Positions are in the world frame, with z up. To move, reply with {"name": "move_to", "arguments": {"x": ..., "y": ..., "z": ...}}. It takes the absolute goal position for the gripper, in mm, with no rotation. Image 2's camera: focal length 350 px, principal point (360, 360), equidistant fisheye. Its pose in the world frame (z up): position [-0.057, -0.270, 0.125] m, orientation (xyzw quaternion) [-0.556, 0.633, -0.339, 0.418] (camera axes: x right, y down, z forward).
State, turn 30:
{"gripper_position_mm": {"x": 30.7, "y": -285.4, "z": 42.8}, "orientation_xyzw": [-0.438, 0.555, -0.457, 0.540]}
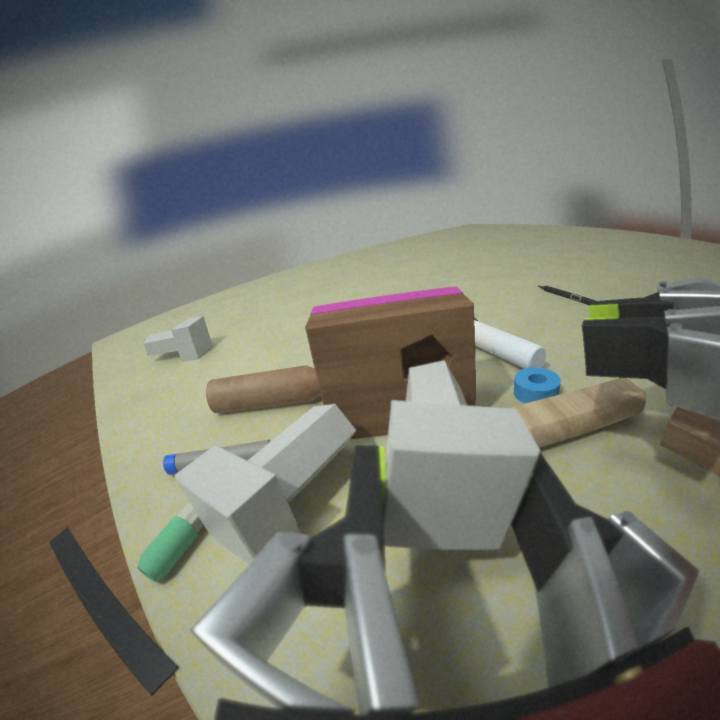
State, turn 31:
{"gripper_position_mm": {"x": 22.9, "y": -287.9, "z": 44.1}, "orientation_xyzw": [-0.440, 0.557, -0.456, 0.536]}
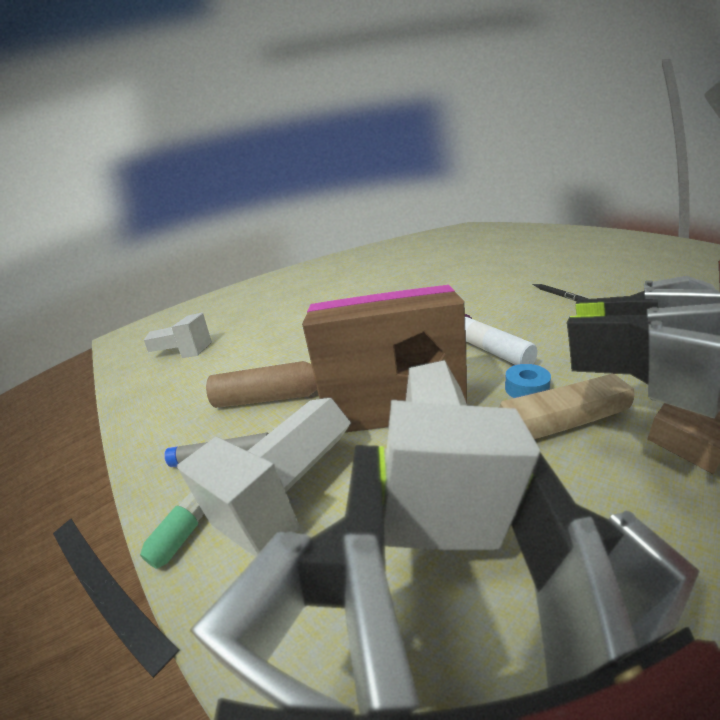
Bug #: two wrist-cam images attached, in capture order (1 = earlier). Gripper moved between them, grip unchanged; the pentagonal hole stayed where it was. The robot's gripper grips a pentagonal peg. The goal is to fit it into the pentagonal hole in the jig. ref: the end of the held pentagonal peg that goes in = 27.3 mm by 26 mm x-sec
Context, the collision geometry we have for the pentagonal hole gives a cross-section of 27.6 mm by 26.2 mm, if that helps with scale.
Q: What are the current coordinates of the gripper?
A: {"x": 22.9, "y": -287.9, "z": 44.1}
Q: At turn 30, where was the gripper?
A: {"x": 30.7, "y": -285.4, "z": 42.8}
